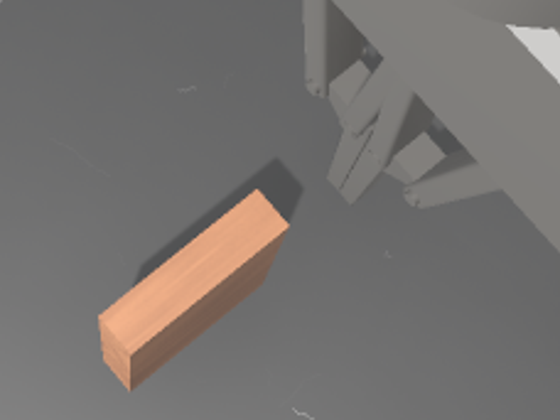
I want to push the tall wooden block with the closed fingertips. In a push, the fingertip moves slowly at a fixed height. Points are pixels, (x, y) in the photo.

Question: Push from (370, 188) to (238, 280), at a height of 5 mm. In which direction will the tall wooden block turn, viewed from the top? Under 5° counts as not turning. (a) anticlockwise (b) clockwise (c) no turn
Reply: c

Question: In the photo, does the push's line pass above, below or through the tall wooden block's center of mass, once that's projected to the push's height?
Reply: Through it

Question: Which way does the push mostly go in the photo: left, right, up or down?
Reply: left
